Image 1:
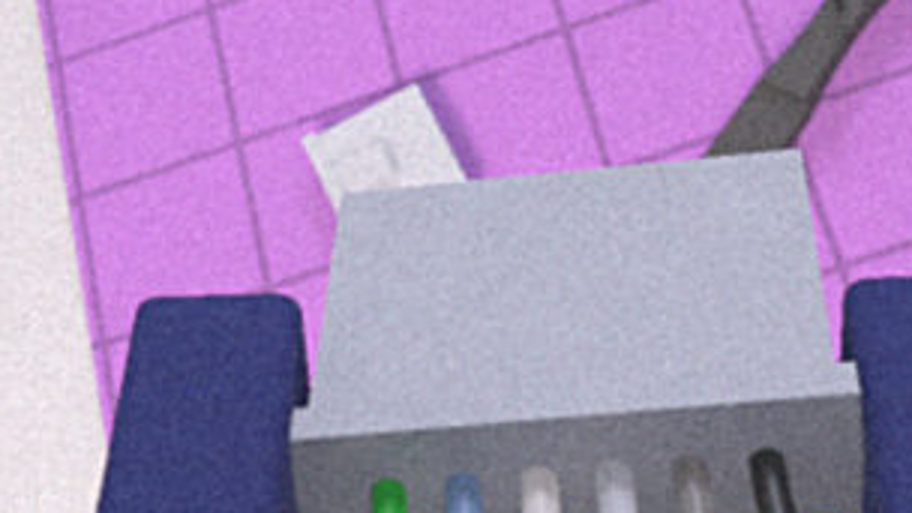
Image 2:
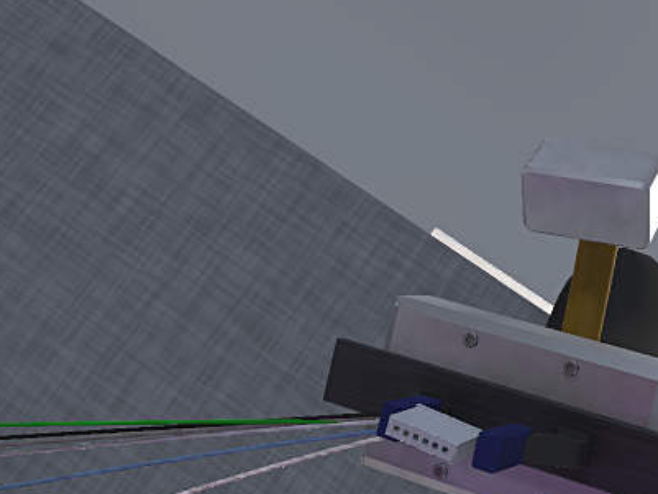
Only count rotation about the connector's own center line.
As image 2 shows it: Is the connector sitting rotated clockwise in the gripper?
yes
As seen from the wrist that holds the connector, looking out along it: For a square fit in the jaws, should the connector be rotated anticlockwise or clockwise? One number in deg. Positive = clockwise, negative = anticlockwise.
5
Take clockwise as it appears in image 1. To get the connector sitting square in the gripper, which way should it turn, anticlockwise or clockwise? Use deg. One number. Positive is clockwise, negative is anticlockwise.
5
